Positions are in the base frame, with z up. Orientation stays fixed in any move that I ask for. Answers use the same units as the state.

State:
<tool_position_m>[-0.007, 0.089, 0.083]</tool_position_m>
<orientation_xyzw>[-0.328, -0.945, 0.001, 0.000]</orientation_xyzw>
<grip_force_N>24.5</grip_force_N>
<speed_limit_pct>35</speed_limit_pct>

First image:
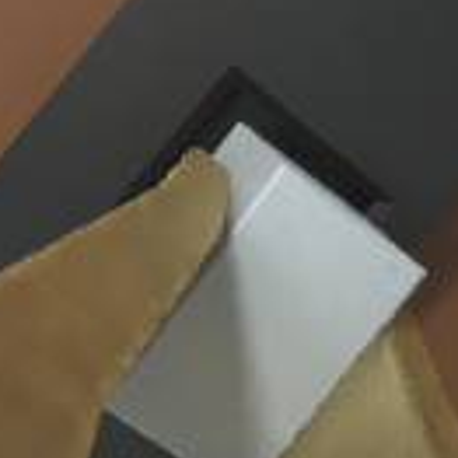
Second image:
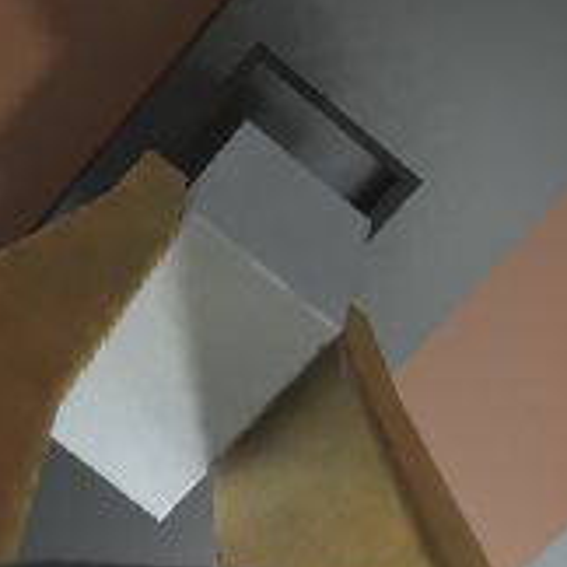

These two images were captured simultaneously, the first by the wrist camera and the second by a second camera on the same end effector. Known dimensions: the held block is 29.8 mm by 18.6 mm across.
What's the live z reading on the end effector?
0.083
